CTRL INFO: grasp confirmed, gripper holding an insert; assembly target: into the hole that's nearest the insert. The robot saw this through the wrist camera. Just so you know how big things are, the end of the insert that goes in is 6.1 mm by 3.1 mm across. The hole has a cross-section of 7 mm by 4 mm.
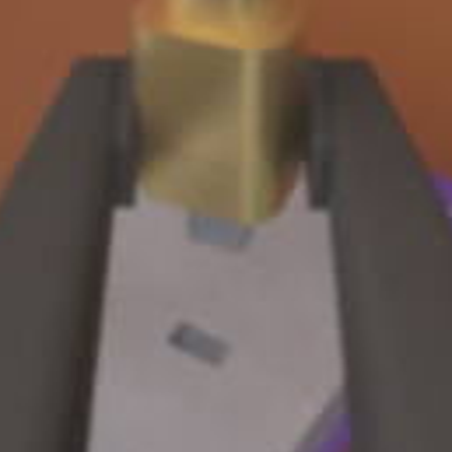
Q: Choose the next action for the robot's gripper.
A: Twist the insert 8.9 degrees clockwise, as seen from its back end. Move the insert 1.7 mm left and 1.1 mm farther from the camera. Then guide it straight in.
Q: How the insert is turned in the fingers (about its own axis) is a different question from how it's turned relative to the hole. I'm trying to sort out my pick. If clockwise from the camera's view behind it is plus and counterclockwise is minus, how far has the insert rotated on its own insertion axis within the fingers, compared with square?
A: 22.1°
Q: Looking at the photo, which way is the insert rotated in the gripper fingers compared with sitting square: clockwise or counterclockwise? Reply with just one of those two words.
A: clockwise
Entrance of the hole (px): (200, 342)
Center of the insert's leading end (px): (220, 238)
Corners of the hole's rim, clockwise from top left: (184, 319), (235, 344), (217, 366), (165, 340)
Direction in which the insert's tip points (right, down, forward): [-0.01, 0.85, 0.53]
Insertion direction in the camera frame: [-0.05, 0.84, 0.54]
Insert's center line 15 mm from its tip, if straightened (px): (227, 121)
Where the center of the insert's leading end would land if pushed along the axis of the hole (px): (214, 350)
